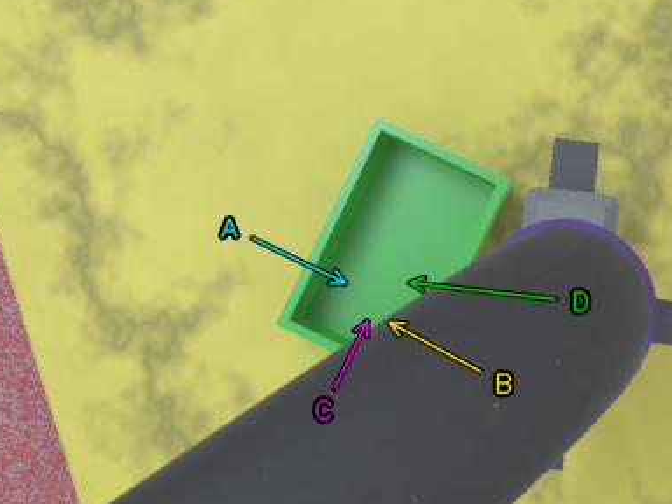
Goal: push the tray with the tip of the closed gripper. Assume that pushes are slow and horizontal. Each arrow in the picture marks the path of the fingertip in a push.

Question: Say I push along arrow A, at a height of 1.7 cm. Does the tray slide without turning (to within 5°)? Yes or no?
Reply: No
